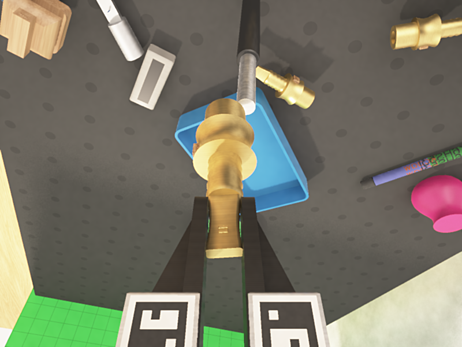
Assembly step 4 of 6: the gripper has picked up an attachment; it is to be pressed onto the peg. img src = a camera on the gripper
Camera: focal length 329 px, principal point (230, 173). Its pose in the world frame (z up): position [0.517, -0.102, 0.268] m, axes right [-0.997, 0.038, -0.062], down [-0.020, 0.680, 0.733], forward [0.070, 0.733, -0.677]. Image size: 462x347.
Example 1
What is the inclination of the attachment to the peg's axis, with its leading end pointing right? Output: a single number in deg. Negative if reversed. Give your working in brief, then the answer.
Leading end at (225, 114)
50 mm back along its center line: (224, 210)
If it were straight, that would be at (213, 211)
The difference has a component of 10.8 px right
At about 3.14 px/mm, that's 10.8 / 3.14 = 3.4 mm
Its rear end leans asin(3.4 / 50) = 4° that way, so its leading end points left
Answer: -4
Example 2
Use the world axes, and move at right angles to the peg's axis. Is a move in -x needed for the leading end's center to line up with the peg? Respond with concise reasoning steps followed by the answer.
Move right ≈ 8.4 mm, along [-1.00, 0.10, 0.00]
Move away from the camera ≈ 0.0 mm, along [0.10, 1.00, 0.00]
x: 8.4 × -1.0 + 0.0 × 0.1 = -8.4 mm
Answer: yes
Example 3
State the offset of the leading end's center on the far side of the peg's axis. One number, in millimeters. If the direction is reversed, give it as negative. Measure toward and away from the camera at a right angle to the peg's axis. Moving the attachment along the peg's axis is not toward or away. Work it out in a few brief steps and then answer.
Leading end at (225, 114), peg at (245, 106)
Gap along the axis ≈ 7.0 mm
Pushed straight on, it lands at (226, 105)
Its miss has a component of 0.0 px toward the camera
Scale that way ≈ 1.9 px/mm
Offset = 0.0 / 1.9 = 0.0 mm
Answer: 0.0
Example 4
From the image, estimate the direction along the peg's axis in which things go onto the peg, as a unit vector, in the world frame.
[0.00, 0.00, -1.00]
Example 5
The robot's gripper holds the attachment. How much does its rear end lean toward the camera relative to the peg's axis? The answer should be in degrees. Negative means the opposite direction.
1
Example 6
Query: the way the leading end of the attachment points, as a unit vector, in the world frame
[0.07, 0.01, -1.00]
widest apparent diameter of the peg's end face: 19 px
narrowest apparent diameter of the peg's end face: 16 px
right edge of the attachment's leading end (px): (245, 115)
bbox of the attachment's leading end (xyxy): [205, 97, 245, 130]
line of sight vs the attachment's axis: 37°
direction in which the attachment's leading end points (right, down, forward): [-0.01, -0.73, 0.68]
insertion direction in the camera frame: [0.06, -0.73, 0.68]
